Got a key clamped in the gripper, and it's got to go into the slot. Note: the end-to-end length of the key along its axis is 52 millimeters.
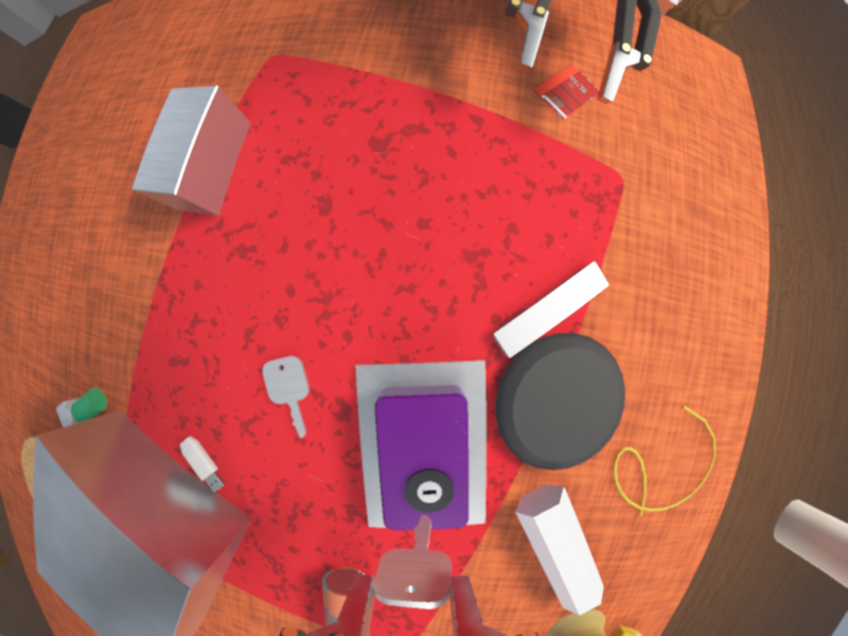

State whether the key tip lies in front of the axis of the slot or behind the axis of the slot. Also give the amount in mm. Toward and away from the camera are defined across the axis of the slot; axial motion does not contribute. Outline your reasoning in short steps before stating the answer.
Tip at (423, 517), slot at (429, 492)
Gap along the axis ≈ 36.3 mm
Pushed straight in, it lands at (423, 484)
Its miss has a component of 7.7 px toward the viewer
Scale that way ≈ 1.56 px/mm
Offset = 7.7 / 1.56 = 4.9 mm
Answer: in front, 4.9 mm
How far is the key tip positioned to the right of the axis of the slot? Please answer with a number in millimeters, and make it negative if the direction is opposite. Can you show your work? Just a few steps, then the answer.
Tip at (423, 517), slot at (429, 492)
Gap along the axis ≈ 36.3 mm
Pushed straight in, it lands at (423, 484)
Its miss has a component of 5.6 px to the left
Scale that way ≈ 1.81 px/mm
Offset = 5.6 / 1.81 = 3.1 mm
Answer: -3.1
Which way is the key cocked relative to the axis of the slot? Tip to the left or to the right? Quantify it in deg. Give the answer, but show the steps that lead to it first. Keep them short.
Tip at (423, 517)
50 mm back along its center line: (409, 599)
If it were straight, that would be at (423, 585)
The difference has a component of 14.8 px to the left
At about 2.86 px/mm, that's 14.8 / 2.86 = 5.2 mm
Its back end leans asin(5.2 / 50) = 6° that way, so its tip points to the right
Answer: right, 6°
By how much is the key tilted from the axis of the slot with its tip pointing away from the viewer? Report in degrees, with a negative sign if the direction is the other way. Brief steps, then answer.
Tip at (423, 517)
50 mm back along its center line: (409, 599)
If it were straight, that would be at (423, 585)
The difference has a component of 15.7 px away from the viewer
At about 1.93 px/mm, that's 15.7 / 1.93 = 8.1 mm
Its back end leans asin(8.1 / 50) = 9° that way, so its tip points toward the viewer
Answer: -9
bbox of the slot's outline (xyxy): [422, 489, 436, 495]
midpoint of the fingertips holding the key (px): (412, 587)
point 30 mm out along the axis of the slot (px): (430, 519)
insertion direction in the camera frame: [0.00, 0.00, 1.00]
